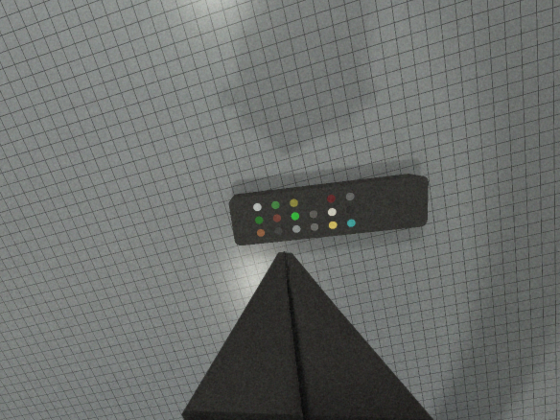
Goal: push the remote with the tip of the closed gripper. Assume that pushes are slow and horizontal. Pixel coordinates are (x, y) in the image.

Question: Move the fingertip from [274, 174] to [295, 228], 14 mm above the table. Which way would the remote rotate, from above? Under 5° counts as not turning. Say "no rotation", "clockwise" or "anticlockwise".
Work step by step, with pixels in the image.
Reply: In the image, it goes mostly down.
The center of mass is at [324, 209].
The push's line passes left of the center of mass.
Pushing down, left of the center of mass, turns it counterclockwise.
Answer: anticlockwise
